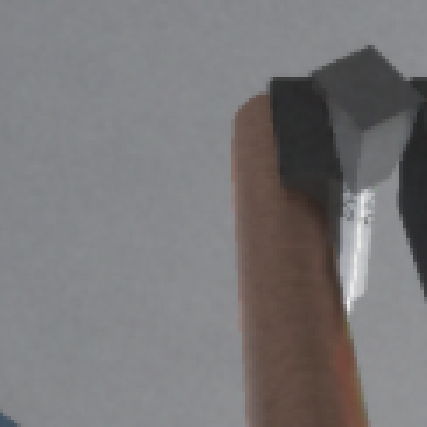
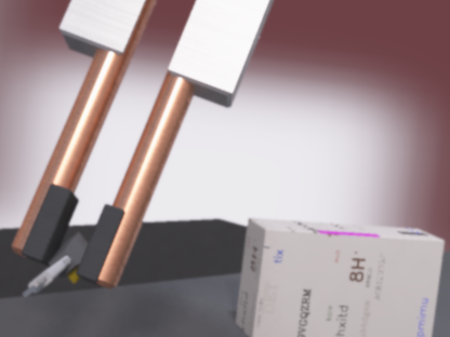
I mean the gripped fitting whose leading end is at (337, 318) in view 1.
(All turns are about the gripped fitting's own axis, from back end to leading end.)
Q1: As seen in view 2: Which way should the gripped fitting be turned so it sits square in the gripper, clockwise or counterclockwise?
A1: Counterclockwise
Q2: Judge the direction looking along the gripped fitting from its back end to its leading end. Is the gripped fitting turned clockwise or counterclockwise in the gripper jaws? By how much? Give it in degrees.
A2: 31° counterclockwise
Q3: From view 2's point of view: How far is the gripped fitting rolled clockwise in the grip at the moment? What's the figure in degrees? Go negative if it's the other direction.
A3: 31
